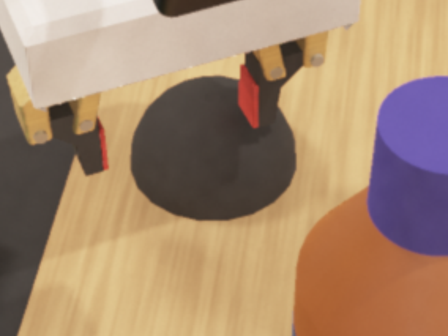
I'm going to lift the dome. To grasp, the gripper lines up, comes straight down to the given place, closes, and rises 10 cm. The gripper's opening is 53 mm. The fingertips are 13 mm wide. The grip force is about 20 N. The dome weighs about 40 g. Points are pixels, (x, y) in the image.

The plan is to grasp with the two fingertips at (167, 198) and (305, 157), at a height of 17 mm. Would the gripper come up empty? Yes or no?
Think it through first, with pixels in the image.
Way in: clear.
The fingers overlap it by 6 mm from their tips.
They meet a corner or a slope.
That's too steep for friction to hold.
Answer: Yes
